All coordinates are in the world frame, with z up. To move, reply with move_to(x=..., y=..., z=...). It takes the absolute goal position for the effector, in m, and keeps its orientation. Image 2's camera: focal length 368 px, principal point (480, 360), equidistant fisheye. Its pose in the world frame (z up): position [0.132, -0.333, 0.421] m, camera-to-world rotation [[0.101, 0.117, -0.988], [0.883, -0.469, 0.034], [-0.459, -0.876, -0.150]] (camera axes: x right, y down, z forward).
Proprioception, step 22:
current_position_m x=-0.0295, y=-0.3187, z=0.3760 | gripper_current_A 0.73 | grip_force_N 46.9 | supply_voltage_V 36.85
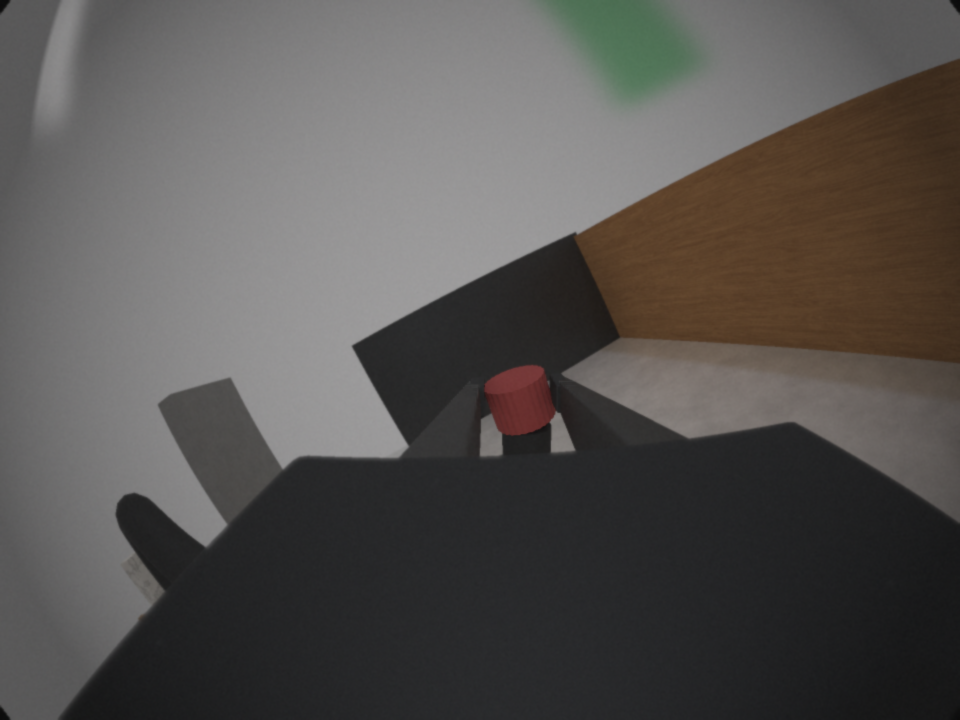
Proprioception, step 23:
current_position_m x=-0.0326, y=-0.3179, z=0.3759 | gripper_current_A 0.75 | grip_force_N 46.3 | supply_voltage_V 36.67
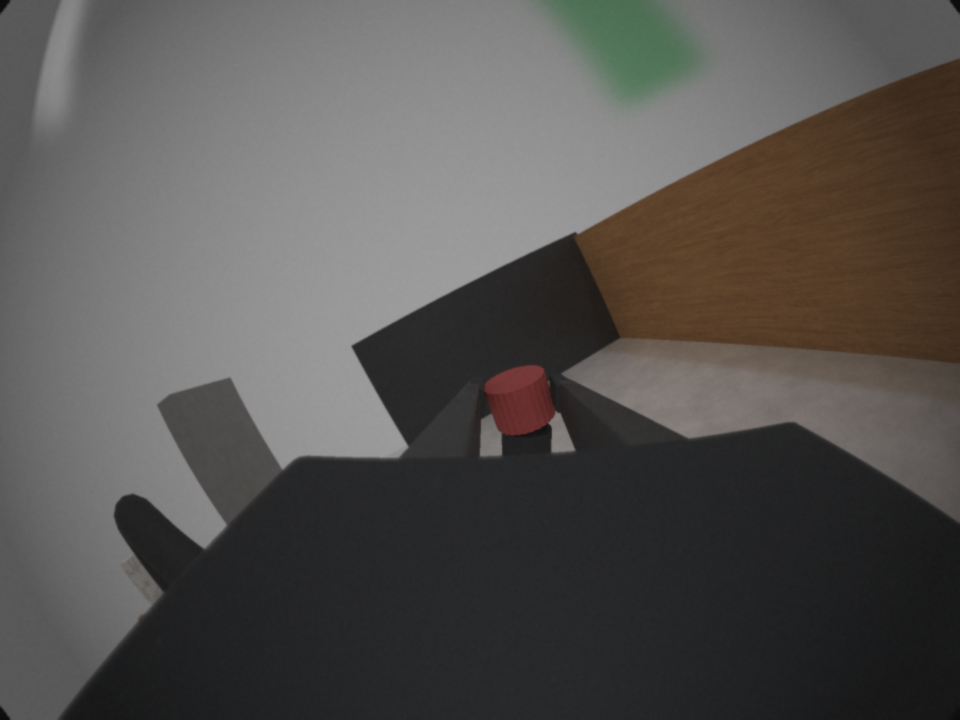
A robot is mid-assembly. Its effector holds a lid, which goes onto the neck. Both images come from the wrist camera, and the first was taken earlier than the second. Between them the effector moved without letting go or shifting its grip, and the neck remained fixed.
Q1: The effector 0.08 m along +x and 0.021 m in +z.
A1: move_to(x=0.0474, y=-0.3179, z=0.3969)
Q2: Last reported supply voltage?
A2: 36.67 V
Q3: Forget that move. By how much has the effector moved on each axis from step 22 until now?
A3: x=-0.0031, y=0.0008, z=-0.0001
